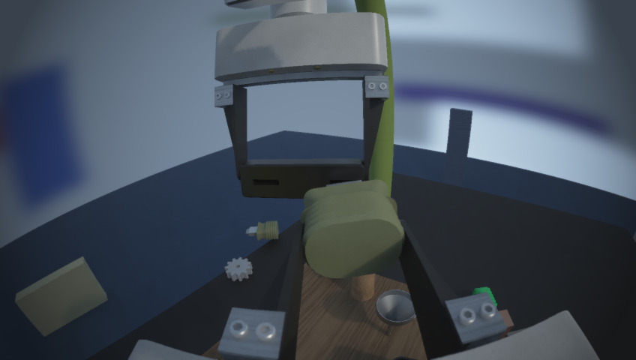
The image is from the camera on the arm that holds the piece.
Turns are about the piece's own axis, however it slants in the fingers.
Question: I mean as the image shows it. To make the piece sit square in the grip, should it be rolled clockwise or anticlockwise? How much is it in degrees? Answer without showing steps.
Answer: Clockwise, 7°
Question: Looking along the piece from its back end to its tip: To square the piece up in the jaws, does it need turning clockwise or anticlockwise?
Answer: Clockwise
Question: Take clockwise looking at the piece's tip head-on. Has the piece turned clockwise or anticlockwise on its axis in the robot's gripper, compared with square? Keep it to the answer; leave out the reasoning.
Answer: Clockwise
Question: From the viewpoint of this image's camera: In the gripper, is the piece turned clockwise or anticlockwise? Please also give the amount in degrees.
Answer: Anticlockwise, 7°
